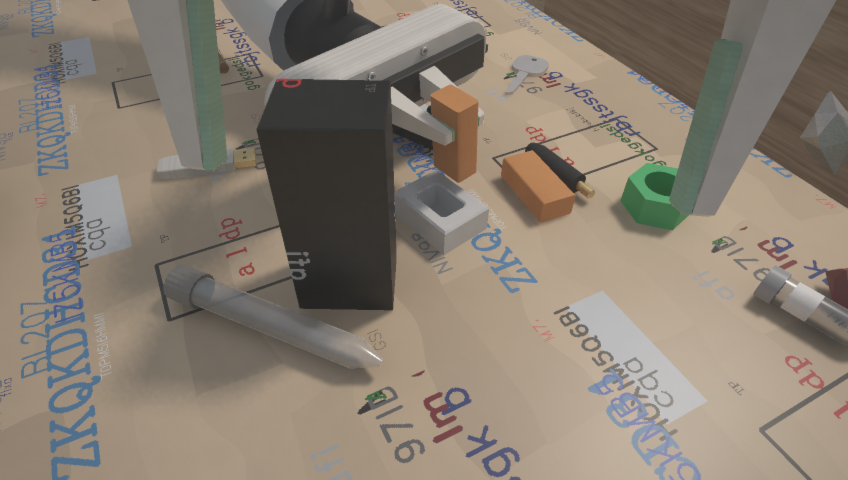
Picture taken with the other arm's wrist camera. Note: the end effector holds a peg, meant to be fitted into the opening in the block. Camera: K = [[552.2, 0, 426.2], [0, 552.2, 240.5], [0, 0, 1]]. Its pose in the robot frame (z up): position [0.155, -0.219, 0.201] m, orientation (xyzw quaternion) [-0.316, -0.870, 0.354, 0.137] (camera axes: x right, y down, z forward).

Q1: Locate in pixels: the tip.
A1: (454, 168)
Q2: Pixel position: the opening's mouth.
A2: (440, 199)
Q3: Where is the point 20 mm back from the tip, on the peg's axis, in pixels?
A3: (454, 137)
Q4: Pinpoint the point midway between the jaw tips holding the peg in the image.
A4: (465, 129)
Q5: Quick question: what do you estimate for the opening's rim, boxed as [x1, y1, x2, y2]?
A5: [414, 182, 466, 217]
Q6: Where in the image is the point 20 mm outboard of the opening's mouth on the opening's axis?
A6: (441, 168)
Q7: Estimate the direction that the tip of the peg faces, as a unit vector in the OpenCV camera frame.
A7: [0.04, 0.67, 0.74]
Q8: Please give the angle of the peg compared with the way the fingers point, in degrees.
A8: 90
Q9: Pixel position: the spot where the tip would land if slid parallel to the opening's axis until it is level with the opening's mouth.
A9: (454, 180)
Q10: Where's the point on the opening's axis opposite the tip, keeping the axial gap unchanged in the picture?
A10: (440, 187)
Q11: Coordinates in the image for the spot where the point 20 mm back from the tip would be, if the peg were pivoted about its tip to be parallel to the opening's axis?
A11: (456, 135)
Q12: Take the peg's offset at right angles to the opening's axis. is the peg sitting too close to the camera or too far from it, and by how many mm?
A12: too far from the camera, 15.9 mm
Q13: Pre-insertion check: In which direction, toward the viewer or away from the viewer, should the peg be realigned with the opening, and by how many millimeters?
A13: Toward the viewer, 15.9 mm
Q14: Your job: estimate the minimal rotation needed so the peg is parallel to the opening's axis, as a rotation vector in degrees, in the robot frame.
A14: [0, -4, 0]
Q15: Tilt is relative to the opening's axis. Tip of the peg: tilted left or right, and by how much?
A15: Right by 3°
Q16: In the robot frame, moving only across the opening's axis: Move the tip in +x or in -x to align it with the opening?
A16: +x
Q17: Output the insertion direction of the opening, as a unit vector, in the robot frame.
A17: [0.00, 0.00, -1.00]
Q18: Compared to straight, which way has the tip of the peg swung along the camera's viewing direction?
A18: Away from the camera
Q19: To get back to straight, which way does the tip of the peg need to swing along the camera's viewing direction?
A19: Toward the camera
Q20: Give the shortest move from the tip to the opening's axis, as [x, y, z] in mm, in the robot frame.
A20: [15.8, 6.9, 0.0]
